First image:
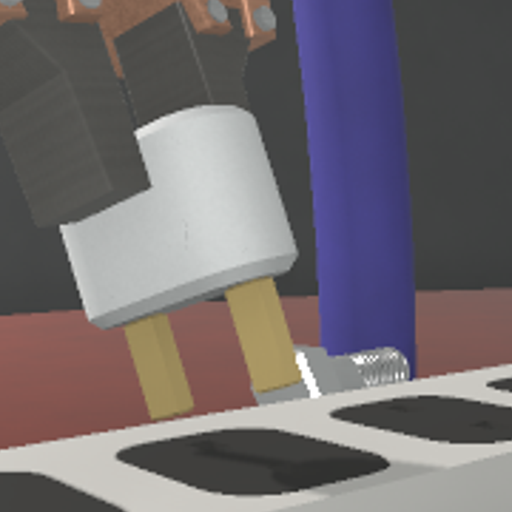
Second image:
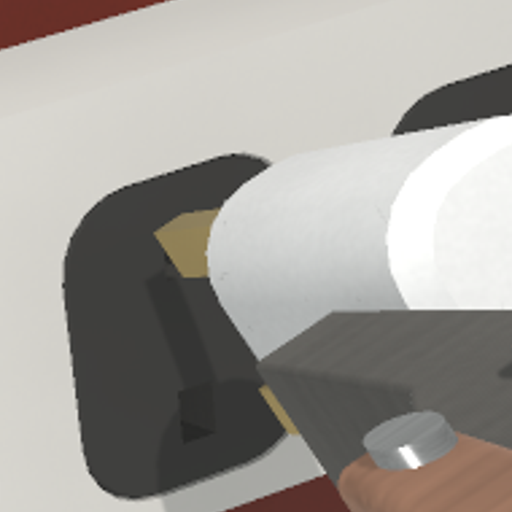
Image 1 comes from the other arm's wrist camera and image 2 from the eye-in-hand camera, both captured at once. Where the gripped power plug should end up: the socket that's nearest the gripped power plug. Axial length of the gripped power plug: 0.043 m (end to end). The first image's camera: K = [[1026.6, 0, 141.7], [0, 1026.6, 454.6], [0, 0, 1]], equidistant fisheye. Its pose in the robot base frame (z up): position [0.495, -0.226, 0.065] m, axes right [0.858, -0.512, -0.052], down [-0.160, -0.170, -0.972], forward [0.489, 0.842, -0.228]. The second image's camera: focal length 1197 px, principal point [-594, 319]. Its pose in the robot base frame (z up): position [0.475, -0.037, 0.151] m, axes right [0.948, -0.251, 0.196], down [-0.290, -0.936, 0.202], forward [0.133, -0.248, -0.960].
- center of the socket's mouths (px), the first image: [249, 457]
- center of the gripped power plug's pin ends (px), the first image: [224, 402]
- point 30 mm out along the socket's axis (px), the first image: [242, 264]
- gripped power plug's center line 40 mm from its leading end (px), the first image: [150, 160]
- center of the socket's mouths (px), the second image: [189, 331]
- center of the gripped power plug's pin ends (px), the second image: [232, 324]
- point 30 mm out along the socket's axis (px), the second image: [434, 394]
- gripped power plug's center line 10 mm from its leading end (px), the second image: [295, 324]
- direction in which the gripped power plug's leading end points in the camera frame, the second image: [0.00, 0.00, 1.00]
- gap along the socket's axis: 8 mm
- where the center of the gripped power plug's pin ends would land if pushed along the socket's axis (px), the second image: [173, 309]
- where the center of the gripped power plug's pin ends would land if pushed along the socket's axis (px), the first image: [226, 455]
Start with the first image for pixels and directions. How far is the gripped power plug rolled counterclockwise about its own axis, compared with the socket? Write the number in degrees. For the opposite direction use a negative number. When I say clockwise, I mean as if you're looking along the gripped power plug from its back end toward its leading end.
18
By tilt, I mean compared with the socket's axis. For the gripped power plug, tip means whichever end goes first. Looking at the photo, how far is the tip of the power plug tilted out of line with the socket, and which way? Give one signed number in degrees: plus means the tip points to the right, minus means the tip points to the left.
15°
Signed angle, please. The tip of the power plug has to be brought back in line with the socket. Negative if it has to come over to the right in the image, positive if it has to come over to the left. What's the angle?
15°
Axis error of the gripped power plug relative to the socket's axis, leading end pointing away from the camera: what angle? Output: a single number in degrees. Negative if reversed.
-7
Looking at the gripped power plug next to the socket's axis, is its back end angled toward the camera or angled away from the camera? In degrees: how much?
away, 7°
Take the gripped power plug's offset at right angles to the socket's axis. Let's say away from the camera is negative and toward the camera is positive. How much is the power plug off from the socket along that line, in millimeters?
-2 mm
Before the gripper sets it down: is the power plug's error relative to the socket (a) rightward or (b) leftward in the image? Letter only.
b
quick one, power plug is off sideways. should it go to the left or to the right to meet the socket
to the right
